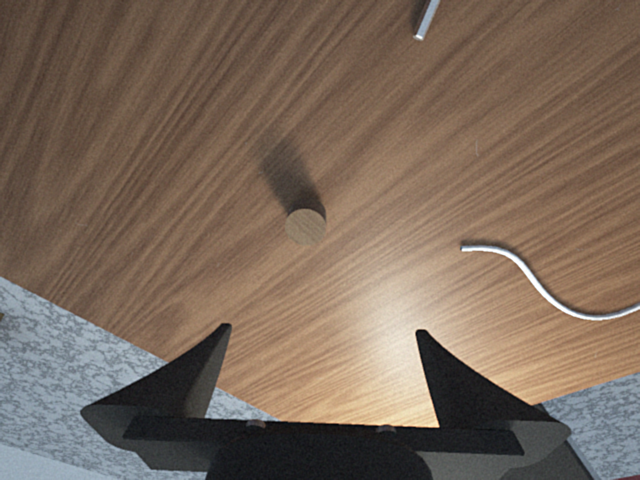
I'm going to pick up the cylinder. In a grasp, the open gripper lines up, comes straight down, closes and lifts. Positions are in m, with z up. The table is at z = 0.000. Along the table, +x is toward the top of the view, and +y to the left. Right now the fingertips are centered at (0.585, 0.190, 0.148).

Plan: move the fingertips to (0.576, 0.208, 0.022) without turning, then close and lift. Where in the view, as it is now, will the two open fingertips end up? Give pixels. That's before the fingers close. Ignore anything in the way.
(260, 224) and (352, 226)

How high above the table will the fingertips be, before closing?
0.022 m

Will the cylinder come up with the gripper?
Yes

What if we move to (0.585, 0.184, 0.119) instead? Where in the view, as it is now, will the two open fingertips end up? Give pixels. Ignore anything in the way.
(258, 286) and (410, 290)

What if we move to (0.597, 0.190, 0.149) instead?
(225, 311) and (421, 317)

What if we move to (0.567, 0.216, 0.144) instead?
(191, 342) and (355, 348)

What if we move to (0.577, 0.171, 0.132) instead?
(277, 313) and (437, 318)

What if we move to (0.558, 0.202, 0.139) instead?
(224, 346) and (378, 351)

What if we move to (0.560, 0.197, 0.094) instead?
(253, 289) and (374, 292)

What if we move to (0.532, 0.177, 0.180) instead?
(255, 460) and (441, 468)
